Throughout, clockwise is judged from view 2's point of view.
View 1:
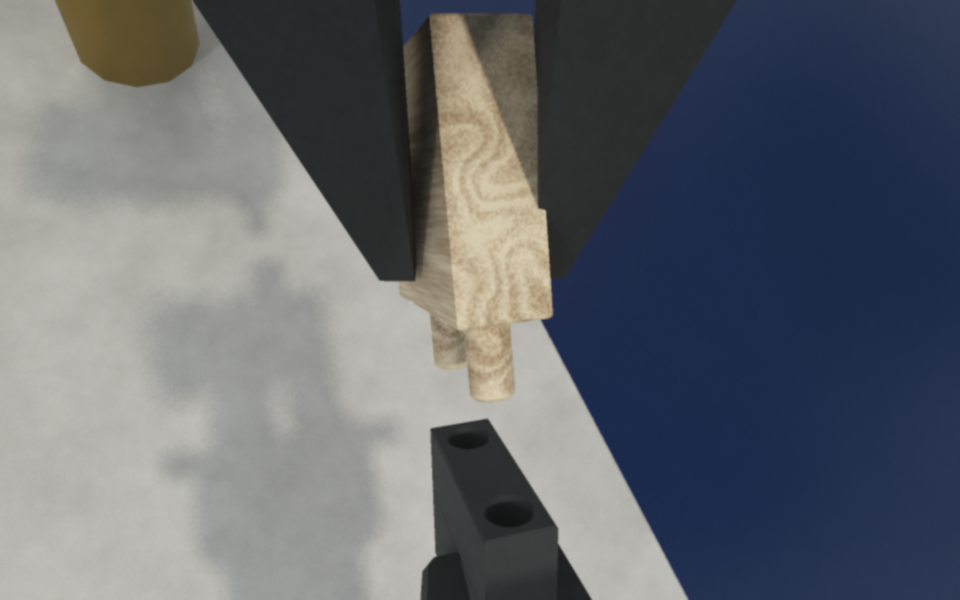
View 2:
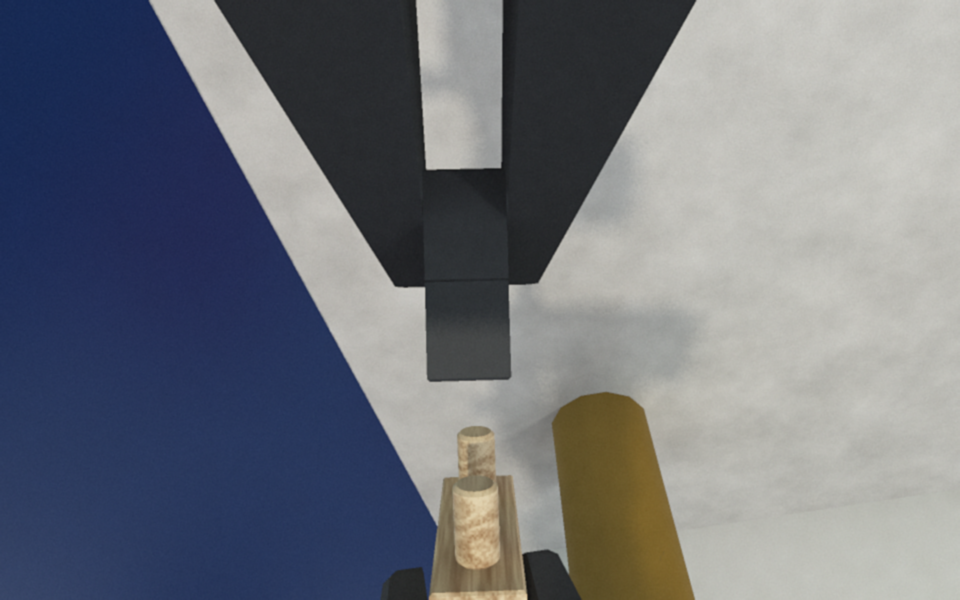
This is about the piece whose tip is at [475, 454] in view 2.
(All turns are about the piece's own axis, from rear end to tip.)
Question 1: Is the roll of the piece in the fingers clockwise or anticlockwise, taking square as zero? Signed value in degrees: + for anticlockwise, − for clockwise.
-17
